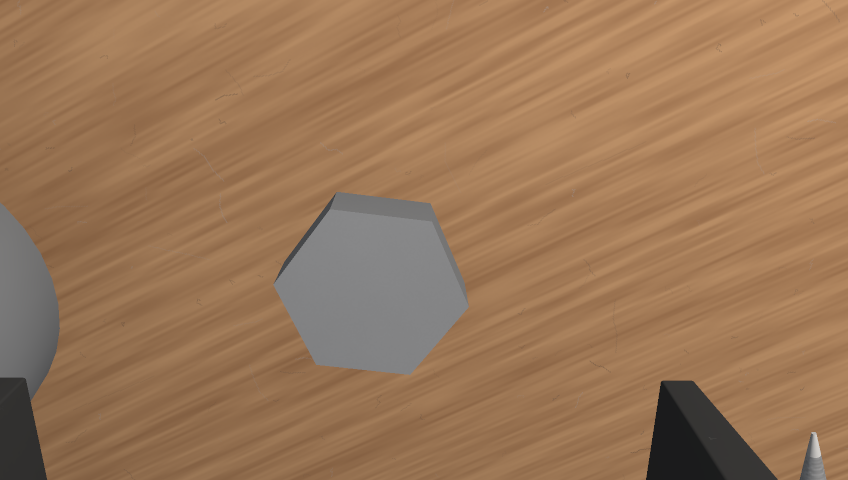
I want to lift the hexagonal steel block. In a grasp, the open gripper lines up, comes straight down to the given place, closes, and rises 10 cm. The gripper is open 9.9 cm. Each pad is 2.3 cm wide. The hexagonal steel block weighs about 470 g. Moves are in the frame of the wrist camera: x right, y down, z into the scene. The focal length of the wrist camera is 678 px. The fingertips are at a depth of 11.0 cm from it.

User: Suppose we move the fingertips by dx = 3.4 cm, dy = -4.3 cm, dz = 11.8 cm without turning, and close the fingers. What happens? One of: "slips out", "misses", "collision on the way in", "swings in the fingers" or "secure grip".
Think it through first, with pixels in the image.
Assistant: Open fingertips: (340, 206) and (634, 209)
Their height above the table: 1.4 cm
Way in: a finger hits the hexagonal steel block at (339, 244).
Answer: collision on the way in
